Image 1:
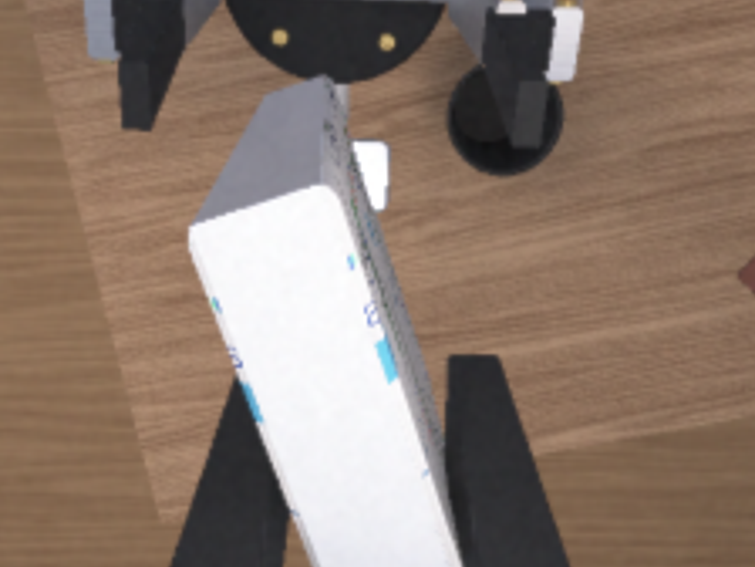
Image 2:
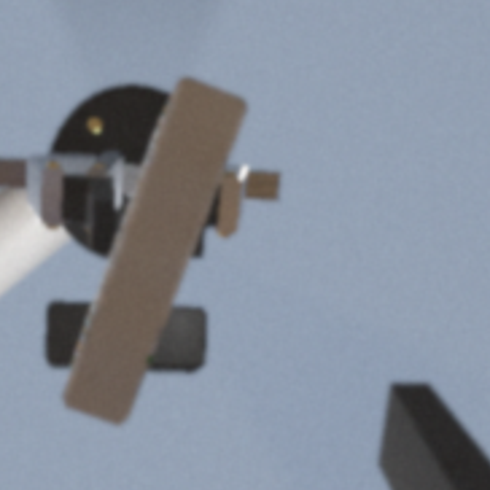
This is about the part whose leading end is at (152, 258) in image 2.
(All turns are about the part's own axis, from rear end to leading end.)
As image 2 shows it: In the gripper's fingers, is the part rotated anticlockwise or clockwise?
clockwise
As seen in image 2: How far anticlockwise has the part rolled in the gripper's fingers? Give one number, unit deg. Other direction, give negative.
-18
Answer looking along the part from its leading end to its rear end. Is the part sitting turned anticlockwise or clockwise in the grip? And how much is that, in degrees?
18° clockwise
